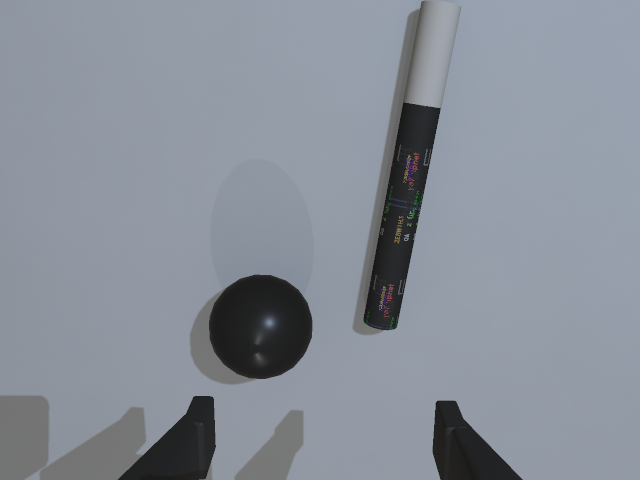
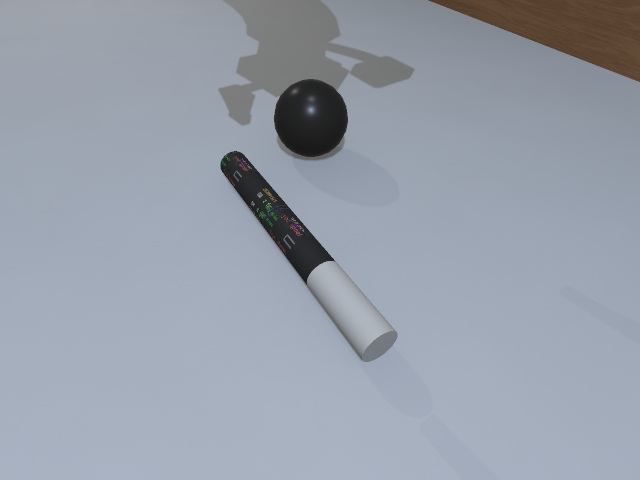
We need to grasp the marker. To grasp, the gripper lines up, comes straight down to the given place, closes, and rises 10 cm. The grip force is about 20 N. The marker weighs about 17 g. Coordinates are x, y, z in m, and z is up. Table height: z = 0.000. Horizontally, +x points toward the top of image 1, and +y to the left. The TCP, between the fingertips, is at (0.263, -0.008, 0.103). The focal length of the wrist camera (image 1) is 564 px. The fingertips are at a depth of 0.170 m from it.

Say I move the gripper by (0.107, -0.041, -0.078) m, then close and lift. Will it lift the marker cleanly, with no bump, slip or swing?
No
